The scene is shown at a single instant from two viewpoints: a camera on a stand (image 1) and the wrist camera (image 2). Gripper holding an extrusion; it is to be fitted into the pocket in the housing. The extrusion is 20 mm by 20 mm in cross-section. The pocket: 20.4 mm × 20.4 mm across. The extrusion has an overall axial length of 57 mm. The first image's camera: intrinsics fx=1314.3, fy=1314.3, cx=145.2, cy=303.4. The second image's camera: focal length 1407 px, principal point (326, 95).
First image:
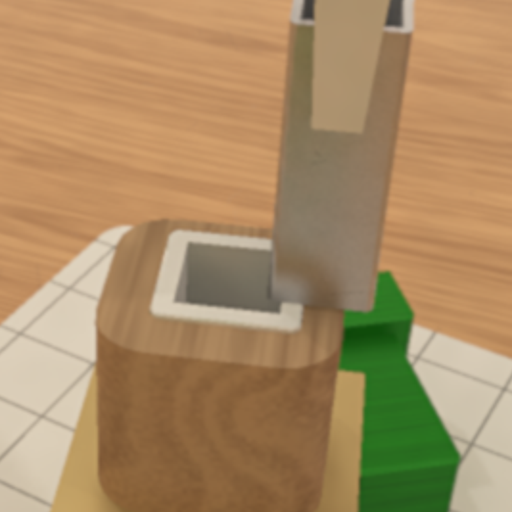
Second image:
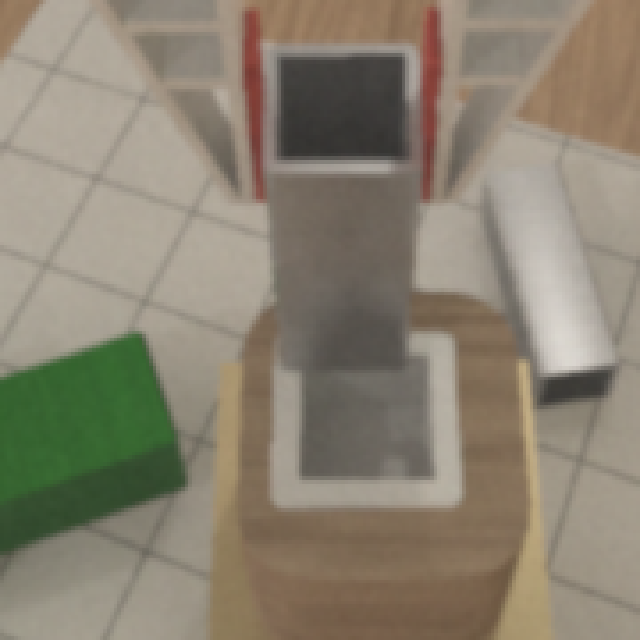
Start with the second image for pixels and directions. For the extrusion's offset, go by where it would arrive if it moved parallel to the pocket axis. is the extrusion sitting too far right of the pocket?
no
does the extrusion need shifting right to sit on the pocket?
yes
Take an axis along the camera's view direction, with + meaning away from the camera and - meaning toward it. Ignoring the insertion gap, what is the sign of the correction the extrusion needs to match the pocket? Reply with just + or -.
-
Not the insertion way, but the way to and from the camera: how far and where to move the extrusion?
17 mm closer to the camera
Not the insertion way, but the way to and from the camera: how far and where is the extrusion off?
17 mm too far from the camera
